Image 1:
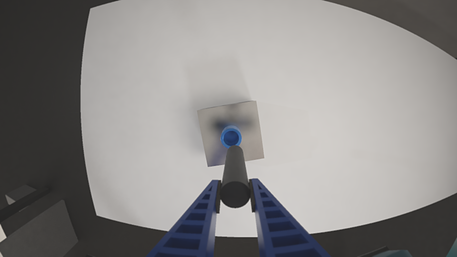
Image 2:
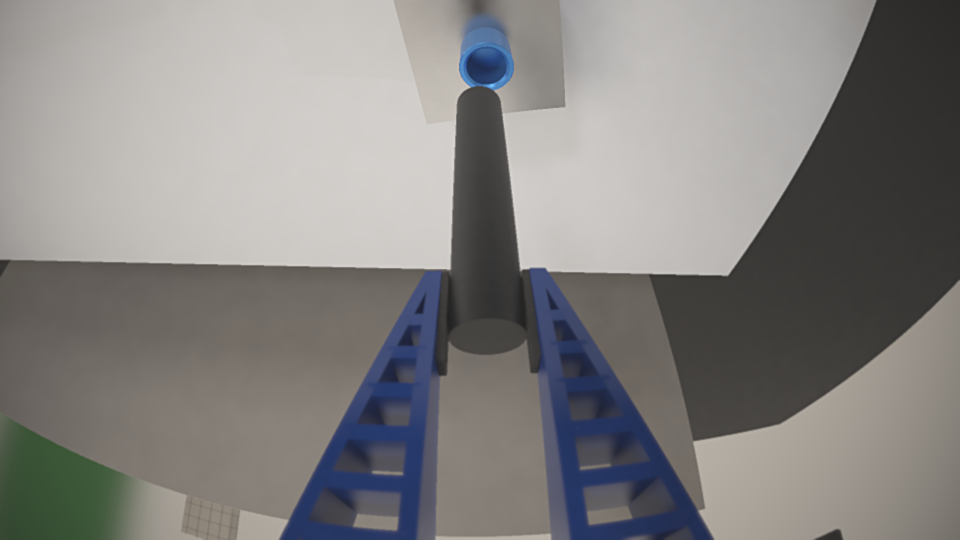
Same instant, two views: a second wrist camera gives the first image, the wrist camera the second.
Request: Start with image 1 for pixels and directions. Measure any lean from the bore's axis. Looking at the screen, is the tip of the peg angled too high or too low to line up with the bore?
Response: Too low
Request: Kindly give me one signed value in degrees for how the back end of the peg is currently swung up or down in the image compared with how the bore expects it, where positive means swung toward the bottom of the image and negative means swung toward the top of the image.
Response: -2°
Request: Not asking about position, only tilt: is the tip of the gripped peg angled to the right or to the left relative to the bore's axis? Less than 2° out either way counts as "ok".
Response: ok
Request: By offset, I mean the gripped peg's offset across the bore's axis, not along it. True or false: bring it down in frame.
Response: False
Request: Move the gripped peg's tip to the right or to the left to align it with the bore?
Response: left
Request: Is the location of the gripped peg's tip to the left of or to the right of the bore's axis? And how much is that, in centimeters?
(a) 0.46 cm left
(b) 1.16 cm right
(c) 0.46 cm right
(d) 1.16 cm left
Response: c
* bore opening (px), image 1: (231, 138)
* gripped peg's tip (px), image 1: (235, 153)
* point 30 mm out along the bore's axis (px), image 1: (231, 143)
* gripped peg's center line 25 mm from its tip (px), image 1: (235, 159)
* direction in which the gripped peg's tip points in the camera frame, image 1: [0.03, -0.11, 0.99]
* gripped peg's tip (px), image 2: (478, 105)
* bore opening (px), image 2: (486, 67)
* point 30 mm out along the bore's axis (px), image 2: (488, 91)
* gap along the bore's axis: 5.52 cm
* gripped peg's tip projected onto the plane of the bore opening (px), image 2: (478, 58)
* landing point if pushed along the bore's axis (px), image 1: (234, 142)
